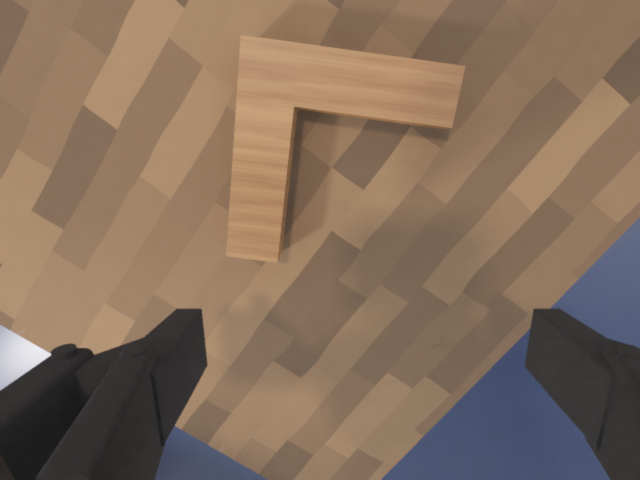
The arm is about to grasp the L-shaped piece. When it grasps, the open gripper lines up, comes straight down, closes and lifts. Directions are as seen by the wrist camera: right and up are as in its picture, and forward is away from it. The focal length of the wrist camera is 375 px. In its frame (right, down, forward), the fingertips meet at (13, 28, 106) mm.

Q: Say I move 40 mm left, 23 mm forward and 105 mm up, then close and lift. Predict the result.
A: A finger catches its edge, and pushes it aside.

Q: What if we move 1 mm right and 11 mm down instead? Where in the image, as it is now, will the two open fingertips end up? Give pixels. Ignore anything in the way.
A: (207, 377) and (531, 379)

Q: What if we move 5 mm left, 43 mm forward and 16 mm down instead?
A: (226, 348) and (456, 349)

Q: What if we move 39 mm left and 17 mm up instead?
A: (67, 276) and (388, 275)

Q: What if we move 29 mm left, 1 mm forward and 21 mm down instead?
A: (105, 408) and (424, 410)
